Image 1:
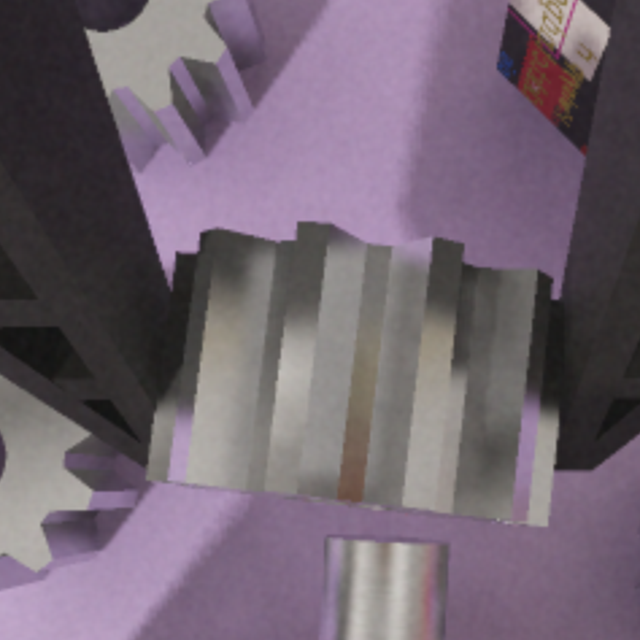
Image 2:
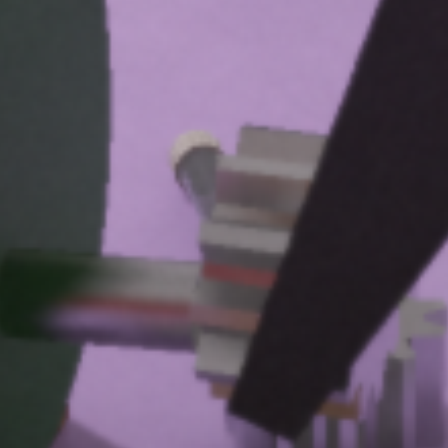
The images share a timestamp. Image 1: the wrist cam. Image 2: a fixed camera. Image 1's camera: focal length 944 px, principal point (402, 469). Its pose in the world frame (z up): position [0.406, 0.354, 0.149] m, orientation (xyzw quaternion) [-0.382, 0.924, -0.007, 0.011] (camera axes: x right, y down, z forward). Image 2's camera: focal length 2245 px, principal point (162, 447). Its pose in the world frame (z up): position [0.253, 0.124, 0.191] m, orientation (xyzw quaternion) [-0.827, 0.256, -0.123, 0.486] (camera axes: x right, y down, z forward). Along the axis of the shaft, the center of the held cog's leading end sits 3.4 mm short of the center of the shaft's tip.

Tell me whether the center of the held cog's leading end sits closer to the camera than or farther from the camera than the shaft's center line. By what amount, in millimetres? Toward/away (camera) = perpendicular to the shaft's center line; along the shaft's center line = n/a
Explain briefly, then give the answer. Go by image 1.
Image 1: leading end at (348, 504), shaft at (387, 539)
Image 2: leading end at (232, 261), shaft at (203, 308)
Let g be the gap along the axis, d the offset away from image 1's camera, and s the offset to the right in image 1
s ≈ -4.0 mm
In image 1 it looks 3.1 mm out along the axis: 1.0 g + 0.05 d = 3.1
In image 2 it looks -6.7 mm across the axis (down is positive): 0.87 d + 0.5 s = -6.7
Solving: g = 3.4 mm, d = -5.4 mm
=> 5.4 mm closer
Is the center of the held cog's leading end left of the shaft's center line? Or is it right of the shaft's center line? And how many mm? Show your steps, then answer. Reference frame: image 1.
Leading end at (348, 504), shaft at (387, 539)
Gap along the axis ≈ 3.4 mm
Pushed straight on, it lands at (346, 540)
Its miss has a component of 40.5 px left
Scale that way ≈ 10.03 px/mm
Offset = 40.5 / 10.03 = 4.0 mm
=> 4.0 mm left
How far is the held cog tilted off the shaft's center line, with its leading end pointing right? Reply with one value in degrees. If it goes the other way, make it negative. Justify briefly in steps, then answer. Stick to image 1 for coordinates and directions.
Leading end at (348, 504)
20 mm back along its center line: (372, 302)
If it were straight, that would be at (360, 299)
The difference has a component of 12.5 px right
At about 10.24 px/mm, that's 12.5 / 10.24 = 1.2 mm
Its back end leans asin(1.2 / 20) = 3° that way, so its leading end points left
=> -3
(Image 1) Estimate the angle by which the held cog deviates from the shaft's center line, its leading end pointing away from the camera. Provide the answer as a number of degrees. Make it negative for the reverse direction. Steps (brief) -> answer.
If it were straight, the held cog would be seen about 89° from end-on
It's seen about 91° from end-on
Its back end leans 91 - 89 = 2° farther from the camera, so its leading end points closer to the camera
=> -2
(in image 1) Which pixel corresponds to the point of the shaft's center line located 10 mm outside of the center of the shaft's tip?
(392, 441)
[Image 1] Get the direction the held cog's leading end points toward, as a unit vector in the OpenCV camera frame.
[-0.11, 0.99, -0.06]
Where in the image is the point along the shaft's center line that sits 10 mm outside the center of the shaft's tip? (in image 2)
(273, 313)
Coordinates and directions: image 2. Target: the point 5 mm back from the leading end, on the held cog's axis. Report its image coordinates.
(267, 266)
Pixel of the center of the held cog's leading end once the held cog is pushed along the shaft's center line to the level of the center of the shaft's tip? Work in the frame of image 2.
(208, 260)
